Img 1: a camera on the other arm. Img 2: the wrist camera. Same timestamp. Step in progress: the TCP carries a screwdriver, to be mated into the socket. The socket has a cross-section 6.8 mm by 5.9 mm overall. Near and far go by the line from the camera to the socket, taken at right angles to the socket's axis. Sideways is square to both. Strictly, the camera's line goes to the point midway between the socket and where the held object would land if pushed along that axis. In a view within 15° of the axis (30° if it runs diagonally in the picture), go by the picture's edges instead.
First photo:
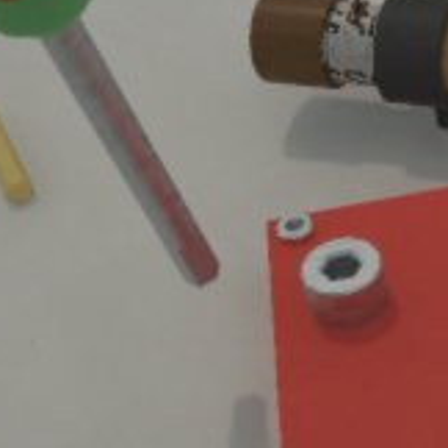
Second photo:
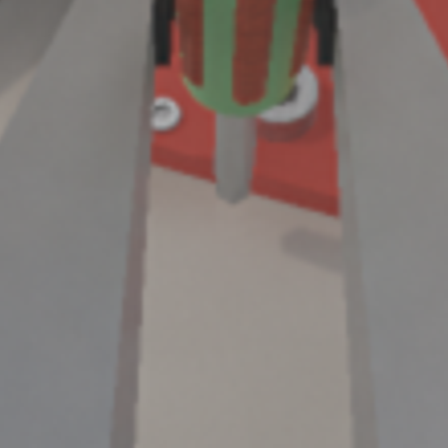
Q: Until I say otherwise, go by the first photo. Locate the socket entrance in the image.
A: (341, 265)
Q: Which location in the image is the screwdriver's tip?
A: (203, 274)
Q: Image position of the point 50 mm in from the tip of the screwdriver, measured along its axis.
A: (75, 54)
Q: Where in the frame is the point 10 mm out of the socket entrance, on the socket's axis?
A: (329, 221)
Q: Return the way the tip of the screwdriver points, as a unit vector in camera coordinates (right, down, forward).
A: [0.16, 0.61, 0.77]
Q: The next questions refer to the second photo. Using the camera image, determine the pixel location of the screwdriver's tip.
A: (232, 188)
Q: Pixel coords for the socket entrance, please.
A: (280, 87)
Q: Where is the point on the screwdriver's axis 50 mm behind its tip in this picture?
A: (238, 89)
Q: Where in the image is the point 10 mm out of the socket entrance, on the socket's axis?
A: (280, 61)
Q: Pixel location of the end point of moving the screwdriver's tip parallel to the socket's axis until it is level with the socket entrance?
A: (233, 194)
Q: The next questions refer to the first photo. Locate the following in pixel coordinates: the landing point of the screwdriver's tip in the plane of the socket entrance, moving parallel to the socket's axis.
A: (207, 284)
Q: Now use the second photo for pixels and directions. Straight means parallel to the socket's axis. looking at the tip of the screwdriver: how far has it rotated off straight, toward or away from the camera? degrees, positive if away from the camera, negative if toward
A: +8°
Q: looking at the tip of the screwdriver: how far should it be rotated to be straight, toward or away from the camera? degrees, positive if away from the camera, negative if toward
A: -8°
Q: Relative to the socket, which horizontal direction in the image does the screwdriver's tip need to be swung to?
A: Right
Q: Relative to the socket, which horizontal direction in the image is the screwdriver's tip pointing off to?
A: Left
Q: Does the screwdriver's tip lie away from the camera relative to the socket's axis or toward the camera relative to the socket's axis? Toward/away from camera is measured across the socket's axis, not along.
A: toward
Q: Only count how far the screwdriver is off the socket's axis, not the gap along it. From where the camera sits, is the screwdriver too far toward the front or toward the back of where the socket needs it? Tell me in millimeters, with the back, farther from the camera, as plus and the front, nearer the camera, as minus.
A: -20.9 mm
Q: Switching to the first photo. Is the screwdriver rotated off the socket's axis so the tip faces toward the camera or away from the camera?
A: away
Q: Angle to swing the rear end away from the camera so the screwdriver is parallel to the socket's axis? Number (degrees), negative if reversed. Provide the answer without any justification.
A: 3
